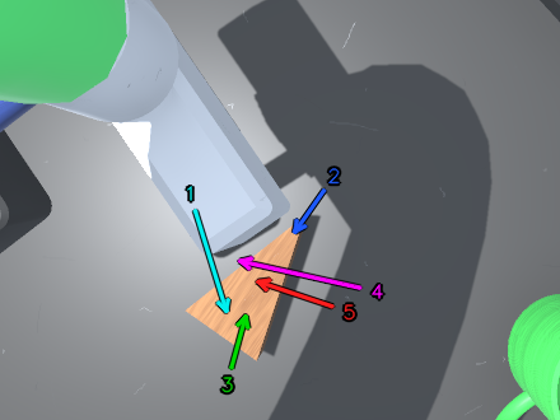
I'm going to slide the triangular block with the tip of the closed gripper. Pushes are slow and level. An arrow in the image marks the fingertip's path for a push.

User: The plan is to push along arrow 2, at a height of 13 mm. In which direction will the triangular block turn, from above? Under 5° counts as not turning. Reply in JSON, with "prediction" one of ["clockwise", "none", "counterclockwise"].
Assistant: {"prediction": "none"}

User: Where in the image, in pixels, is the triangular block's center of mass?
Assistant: [252, 292]

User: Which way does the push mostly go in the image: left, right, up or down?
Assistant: down

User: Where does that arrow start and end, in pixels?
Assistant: From [323, 190] to [295, 231]
